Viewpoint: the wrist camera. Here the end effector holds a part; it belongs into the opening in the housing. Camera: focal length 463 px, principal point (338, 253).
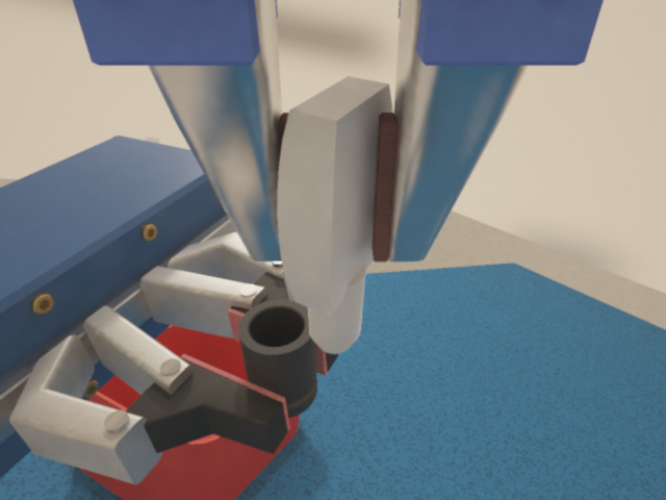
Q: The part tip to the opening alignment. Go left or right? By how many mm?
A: 12 mm left

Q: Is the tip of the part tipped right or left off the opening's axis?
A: left

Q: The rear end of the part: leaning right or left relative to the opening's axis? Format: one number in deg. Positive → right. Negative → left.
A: 2

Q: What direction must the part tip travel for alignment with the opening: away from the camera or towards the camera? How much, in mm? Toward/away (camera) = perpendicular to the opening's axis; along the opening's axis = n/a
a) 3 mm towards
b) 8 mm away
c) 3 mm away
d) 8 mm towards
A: b

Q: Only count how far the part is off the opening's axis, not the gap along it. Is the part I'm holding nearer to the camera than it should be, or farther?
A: It's nearer than it should be.

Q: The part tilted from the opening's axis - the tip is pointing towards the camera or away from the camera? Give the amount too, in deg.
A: 1° away

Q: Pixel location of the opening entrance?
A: (276, 325)

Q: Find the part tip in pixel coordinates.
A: (334, 340)

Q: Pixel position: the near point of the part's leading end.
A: (335, 353)

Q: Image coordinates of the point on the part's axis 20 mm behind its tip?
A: (337, 263)

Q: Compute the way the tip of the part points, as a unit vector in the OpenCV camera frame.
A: [-0.03, 0.79, 0.61]

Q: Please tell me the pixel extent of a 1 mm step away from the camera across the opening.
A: 3.3

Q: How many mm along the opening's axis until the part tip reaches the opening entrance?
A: 3 mm

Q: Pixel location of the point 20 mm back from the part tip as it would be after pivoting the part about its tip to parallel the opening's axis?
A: (333, 262)

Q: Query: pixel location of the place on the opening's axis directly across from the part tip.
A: (275, 316)

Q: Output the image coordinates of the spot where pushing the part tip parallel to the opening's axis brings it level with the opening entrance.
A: (334, 349)
